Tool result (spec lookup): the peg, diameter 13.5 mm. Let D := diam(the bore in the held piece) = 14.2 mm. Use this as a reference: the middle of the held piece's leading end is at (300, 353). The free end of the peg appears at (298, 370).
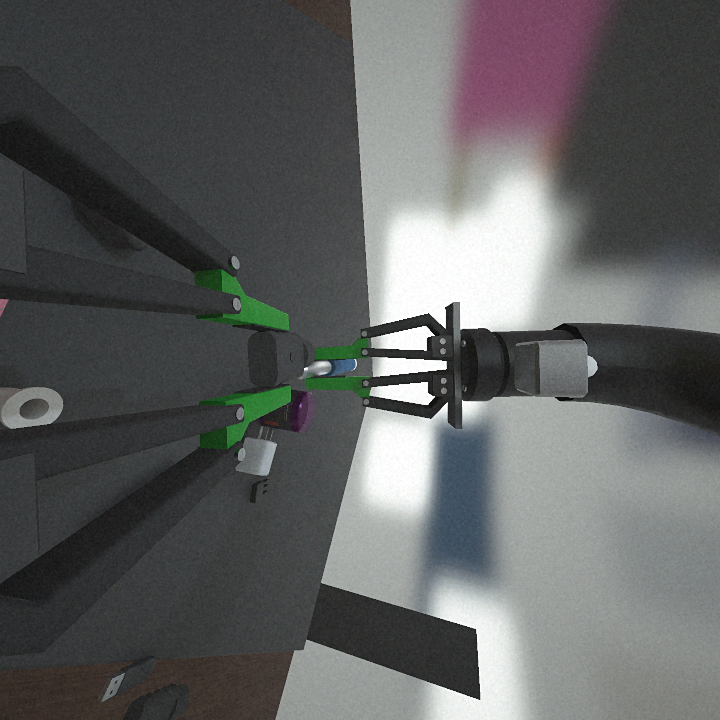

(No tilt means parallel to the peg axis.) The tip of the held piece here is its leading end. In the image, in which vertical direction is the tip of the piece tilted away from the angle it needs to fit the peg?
Up
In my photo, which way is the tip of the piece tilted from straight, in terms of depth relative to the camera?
Away from the camera
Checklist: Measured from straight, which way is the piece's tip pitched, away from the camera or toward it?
The tip is pitched 7.6° away from the camera.
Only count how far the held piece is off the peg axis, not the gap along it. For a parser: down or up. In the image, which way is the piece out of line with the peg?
up
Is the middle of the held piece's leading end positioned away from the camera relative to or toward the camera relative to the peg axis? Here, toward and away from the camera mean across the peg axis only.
Toward
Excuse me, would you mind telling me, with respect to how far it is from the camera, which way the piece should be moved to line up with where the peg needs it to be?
Farther from the camera
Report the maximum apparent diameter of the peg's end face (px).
13 px
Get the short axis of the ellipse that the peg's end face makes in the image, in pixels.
12 px
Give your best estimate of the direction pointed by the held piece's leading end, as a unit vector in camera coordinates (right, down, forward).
[0.05, -0.07, 1.00]
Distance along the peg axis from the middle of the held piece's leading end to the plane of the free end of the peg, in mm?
2 mm
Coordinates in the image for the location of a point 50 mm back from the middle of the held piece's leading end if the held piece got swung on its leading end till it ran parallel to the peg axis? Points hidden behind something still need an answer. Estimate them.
(263, 352)
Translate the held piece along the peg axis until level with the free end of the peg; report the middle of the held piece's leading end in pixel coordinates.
(301, 353)
